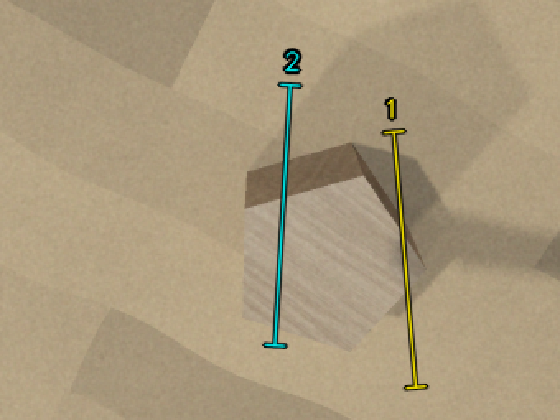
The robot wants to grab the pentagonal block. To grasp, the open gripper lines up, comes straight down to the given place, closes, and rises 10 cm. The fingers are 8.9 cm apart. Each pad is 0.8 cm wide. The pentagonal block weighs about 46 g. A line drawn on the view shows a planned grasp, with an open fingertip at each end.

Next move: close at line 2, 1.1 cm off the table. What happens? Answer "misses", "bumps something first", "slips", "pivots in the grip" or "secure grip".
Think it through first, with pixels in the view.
Open fingertips: [274, 345] and [290, 85]
Way in: clear.
The fingers overlap it by 2.5 cm from their tips.
Width at the pads: 4.4 cm
Once gripped, the pads press on it about 20° from head-on.
Weight: about 46 g
Center of mass: [321, 244], 1.3 cm horizontally from the middle of where it's gripped
The pads can hold that.
Answer: secure grip
